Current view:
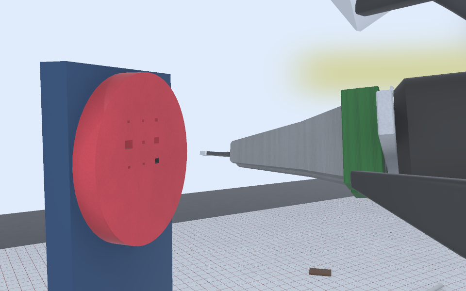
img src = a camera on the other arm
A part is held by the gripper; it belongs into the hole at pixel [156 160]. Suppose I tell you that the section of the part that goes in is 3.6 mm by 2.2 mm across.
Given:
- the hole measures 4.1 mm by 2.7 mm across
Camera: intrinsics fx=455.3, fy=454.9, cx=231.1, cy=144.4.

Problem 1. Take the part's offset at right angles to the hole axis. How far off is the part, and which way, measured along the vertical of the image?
6 mm toward the top

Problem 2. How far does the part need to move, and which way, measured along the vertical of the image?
6 mm toward the bottom

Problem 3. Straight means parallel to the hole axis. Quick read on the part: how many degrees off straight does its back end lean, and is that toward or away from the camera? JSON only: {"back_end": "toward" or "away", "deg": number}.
{"back_end": "toward", "deg": 7}

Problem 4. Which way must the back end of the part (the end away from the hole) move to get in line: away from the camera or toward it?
Away from the camera

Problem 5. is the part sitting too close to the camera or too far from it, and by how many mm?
too far from the camera, 3 mm

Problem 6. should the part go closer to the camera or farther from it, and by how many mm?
closer to the camera, 3 mm
